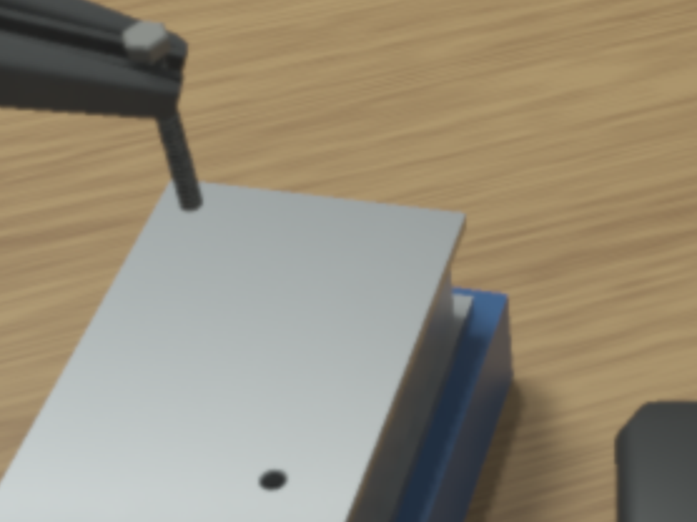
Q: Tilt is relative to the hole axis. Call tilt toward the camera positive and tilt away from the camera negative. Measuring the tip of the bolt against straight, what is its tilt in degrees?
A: -3°
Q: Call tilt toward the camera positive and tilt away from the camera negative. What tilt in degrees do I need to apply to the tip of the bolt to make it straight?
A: +3°
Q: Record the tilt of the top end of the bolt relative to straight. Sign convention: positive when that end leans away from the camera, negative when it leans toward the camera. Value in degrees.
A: -3°
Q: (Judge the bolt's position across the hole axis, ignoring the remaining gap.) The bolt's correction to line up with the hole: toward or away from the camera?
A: Toward
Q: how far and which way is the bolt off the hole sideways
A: 3.7 mm left
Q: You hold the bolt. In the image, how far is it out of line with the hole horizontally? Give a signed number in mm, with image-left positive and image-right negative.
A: +3.7 mm
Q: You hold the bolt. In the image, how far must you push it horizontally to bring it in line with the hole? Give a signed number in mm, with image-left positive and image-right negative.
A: -3.7 mm
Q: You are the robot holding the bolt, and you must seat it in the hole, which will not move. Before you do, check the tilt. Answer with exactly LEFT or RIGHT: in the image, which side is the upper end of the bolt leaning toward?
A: LEFT
